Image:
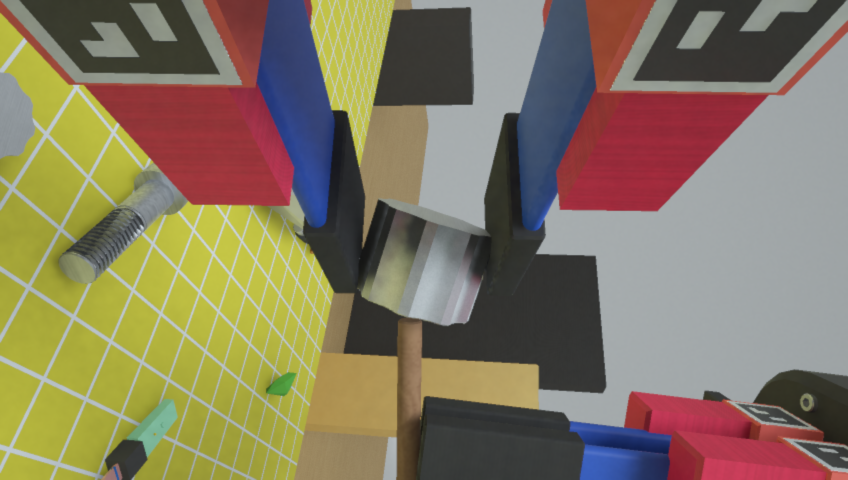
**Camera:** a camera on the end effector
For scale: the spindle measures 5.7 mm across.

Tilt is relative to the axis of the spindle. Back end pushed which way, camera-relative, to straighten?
Away from the camera.
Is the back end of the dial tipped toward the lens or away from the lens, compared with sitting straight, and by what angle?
Toward the lens, 4°
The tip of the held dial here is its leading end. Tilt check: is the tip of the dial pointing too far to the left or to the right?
left
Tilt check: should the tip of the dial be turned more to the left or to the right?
right
